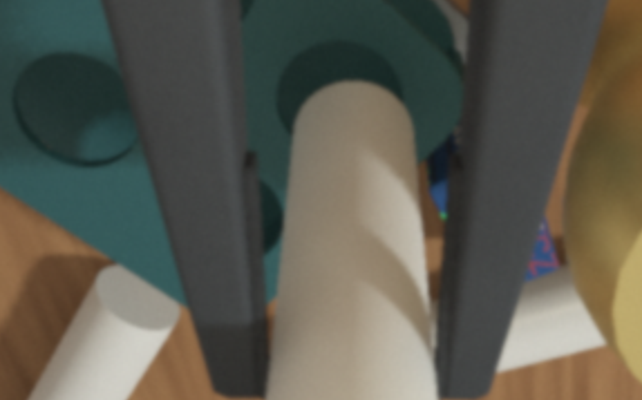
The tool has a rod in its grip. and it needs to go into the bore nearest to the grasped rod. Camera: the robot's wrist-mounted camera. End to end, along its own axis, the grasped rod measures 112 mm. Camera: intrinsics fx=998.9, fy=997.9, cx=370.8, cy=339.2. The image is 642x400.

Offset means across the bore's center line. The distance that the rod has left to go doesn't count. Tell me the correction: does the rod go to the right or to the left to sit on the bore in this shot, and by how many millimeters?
To the left, 2.9 millimeters

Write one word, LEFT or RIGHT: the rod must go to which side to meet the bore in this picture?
LEFT

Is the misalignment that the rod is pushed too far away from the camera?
Yes

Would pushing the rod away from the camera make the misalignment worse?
Yes

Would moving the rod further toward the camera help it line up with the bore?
Yes
